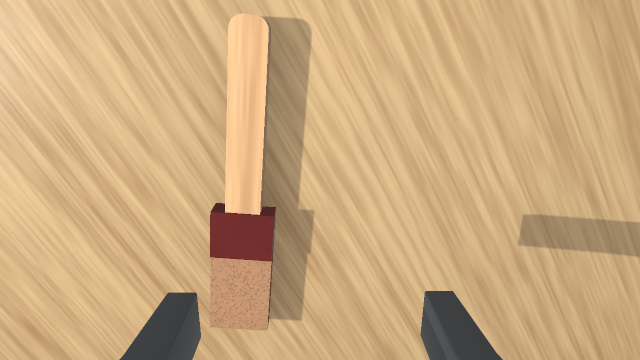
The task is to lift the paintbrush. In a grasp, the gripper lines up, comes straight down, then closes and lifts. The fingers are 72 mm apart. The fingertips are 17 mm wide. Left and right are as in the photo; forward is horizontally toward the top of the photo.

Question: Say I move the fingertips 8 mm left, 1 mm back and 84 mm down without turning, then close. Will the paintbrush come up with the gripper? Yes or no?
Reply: No
